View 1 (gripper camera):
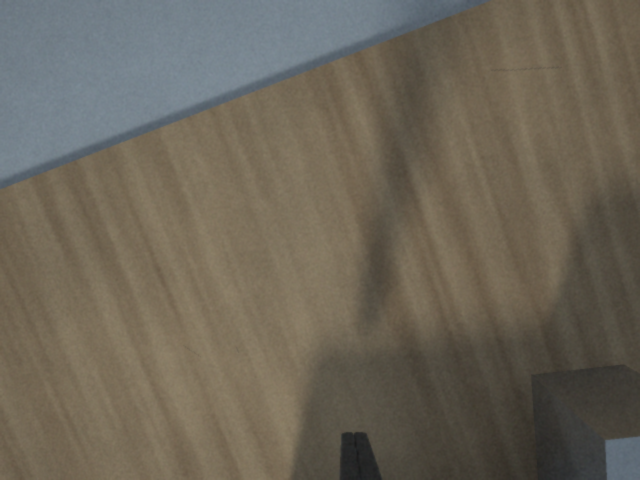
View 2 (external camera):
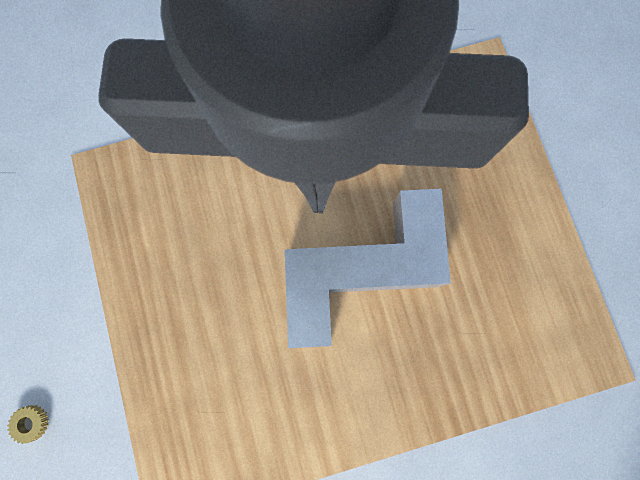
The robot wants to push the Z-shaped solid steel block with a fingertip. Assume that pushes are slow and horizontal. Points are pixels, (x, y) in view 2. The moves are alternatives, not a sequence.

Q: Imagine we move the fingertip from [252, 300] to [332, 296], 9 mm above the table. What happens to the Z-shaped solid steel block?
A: It slides, and turns counterclockwise by about 5° (seen from above).

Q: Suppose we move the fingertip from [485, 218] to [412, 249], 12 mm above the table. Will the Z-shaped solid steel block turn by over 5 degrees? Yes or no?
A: No

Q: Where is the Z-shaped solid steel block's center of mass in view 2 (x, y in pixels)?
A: [364, 269]

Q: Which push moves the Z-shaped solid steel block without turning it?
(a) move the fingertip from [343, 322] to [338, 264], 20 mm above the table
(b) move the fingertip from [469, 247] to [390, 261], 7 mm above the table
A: (b)

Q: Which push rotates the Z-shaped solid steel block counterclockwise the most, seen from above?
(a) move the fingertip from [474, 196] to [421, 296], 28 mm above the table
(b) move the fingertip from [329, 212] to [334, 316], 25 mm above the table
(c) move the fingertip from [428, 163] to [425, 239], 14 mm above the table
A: (b)
